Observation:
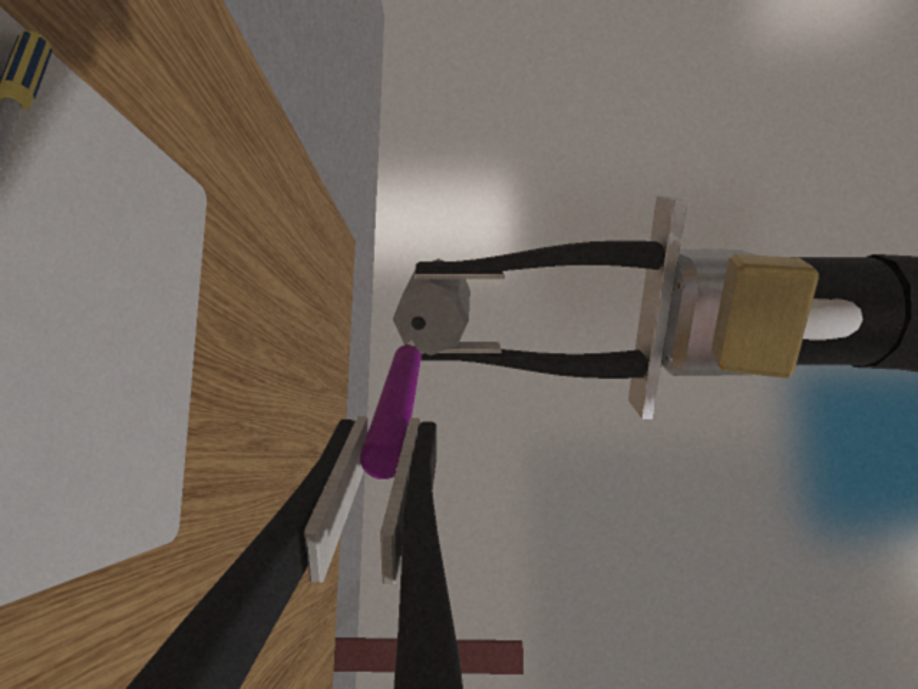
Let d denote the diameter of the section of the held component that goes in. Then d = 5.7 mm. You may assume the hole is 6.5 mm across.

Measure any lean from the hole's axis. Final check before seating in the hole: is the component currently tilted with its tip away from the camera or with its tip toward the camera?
It is tilted with its tip 6.5° away from the camera.

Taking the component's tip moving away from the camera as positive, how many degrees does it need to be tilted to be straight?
-6.5°

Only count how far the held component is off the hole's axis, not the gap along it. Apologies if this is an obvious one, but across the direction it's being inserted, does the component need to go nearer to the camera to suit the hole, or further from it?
further

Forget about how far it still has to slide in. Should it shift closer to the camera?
No
